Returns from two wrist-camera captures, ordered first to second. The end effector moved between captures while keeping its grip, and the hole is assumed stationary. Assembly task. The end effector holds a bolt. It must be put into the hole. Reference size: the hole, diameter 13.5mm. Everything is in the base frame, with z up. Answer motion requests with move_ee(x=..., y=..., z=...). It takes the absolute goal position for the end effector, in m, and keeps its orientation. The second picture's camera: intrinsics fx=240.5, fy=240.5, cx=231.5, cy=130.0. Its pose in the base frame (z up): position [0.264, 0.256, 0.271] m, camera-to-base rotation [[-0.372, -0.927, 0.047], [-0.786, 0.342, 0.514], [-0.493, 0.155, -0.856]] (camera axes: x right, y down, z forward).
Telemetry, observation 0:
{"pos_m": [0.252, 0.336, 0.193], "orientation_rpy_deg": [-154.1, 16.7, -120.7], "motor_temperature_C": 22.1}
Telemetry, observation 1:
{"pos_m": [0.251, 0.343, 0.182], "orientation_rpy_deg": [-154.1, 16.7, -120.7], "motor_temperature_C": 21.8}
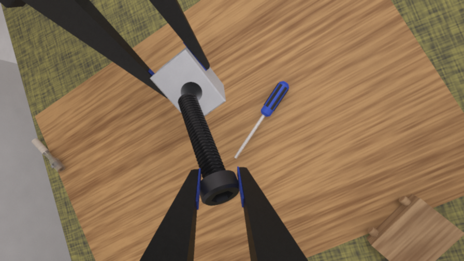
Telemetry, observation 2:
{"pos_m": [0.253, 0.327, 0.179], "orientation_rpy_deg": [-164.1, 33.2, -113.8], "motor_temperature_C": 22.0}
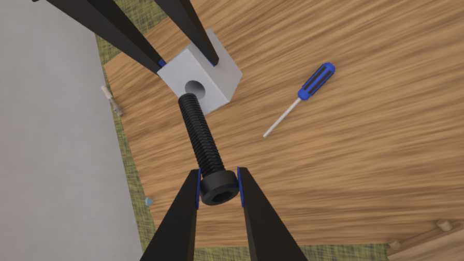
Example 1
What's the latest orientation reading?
[-164.1, 33.2, -113.8]
